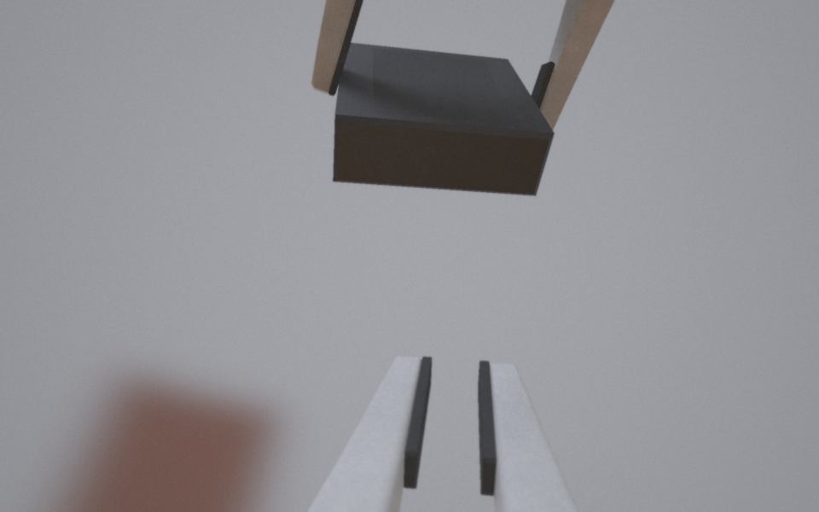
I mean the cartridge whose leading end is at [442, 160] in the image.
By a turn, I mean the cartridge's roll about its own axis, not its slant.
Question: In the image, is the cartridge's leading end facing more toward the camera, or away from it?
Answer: toward

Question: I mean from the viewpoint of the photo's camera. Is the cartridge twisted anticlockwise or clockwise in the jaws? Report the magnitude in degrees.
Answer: anticlockwise, 15°

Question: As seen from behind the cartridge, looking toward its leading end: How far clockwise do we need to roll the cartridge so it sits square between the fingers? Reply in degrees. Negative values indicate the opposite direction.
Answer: -15
